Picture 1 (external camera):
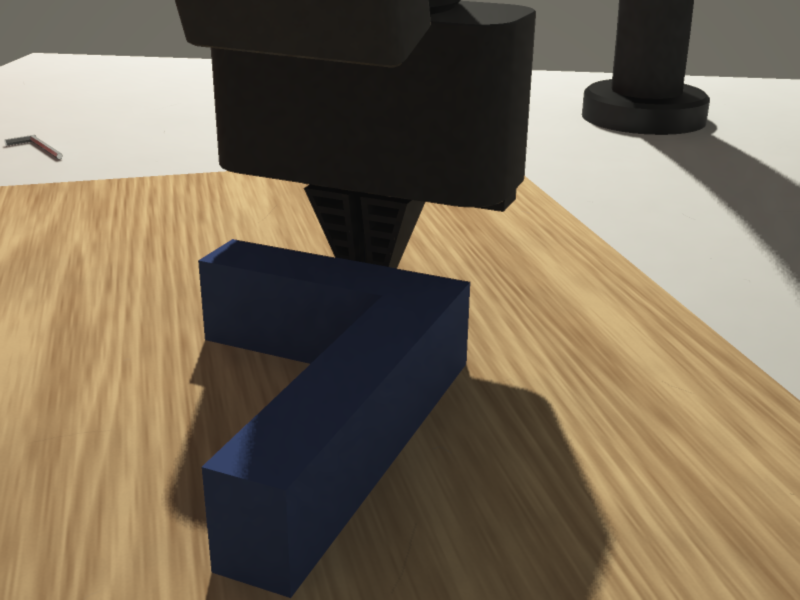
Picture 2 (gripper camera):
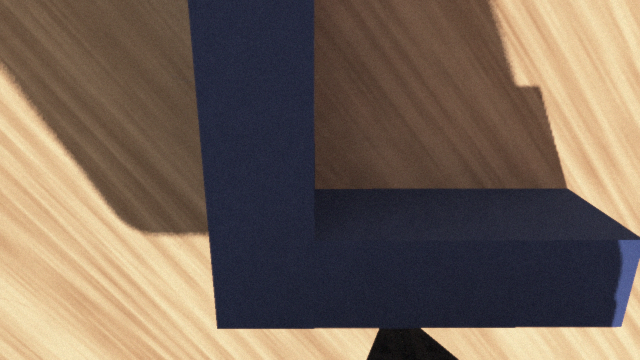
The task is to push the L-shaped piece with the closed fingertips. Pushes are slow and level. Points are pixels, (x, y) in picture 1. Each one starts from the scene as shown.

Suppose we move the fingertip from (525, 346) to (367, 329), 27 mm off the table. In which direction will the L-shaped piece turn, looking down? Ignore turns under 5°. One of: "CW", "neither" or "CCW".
CCW

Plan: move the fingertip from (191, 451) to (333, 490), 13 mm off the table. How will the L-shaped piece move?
It slides, and turns counterclockwise by about 20° (seen from above).

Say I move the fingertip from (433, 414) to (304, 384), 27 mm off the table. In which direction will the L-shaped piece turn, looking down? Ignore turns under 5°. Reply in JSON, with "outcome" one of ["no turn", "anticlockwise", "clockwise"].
{"outcome": "clockwise"}

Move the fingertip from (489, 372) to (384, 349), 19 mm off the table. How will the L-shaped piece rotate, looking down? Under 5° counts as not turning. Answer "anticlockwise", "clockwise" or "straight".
anticlockwise

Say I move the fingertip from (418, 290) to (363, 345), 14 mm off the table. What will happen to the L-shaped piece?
It slides along with almost no turn.

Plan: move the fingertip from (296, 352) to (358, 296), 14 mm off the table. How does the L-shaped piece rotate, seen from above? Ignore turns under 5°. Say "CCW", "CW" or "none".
CW

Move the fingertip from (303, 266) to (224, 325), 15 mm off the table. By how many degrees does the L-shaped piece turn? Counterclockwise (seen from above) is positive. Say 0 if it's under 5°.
22

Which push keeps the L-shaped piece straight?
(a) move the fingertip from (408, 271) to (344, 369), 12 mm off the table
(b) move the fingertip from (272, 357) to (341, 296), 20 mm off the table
(a)
